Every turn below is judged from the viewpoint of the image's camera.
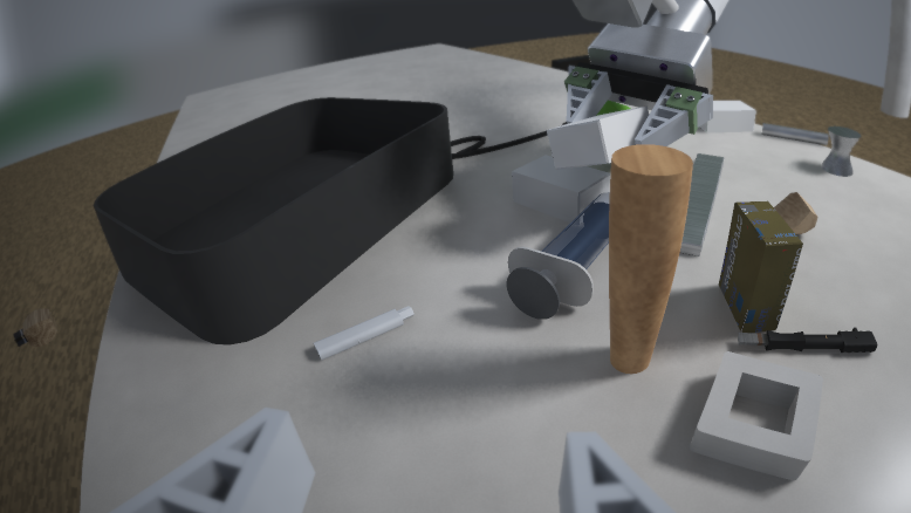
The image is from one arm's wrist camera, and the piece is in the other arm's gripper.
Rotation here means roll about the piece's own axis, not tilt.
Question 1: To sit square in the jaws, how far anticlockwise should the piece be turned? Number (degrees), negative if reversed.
-23
